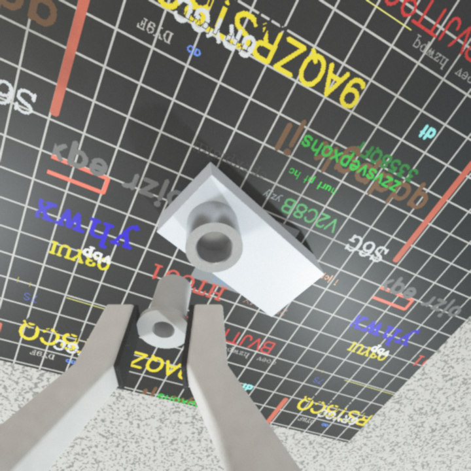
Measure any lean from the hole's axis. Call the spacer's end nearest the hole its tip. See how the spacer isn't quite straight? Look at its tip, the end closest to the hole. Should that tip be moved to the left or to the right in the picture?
Left

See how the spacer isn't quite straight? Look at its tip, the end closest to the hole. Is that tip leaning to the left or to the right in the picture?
Right

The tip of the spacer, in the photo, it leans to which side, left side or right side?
right

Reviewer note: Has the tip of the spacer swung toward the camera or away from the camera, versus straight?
The tip has swung 3.2° toward the camera.

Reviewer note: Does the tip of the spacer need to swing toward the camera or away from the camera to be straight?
The tip needs to swing 3.2° away from the camera.

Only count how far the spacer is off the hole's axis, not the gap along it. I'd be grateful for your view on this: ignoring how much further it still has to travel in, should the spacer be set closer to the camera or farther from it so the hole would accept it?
closer

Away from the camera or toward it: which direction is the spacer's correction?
Toward the camera.

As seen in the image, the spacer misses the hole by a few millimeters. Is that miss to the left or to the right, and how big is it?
To the left, 16.6 mm
